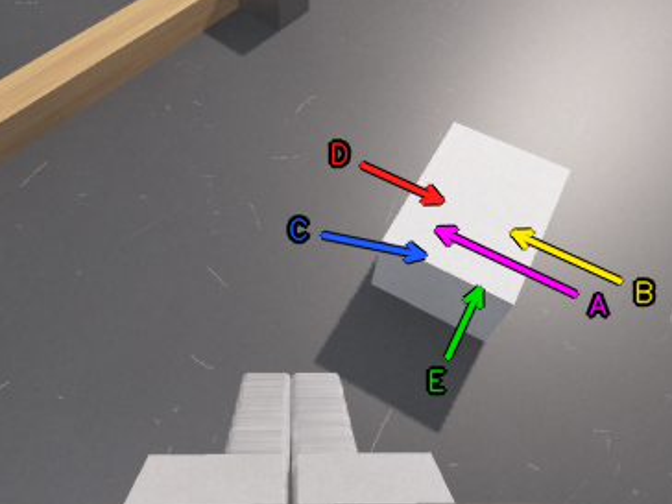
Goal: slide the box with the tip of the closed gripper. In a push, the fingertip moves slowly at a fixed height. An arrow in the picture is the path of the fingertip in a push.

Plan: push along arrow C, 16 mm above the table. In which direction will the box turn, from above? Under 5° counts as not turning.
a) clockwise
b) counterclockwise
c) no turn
b
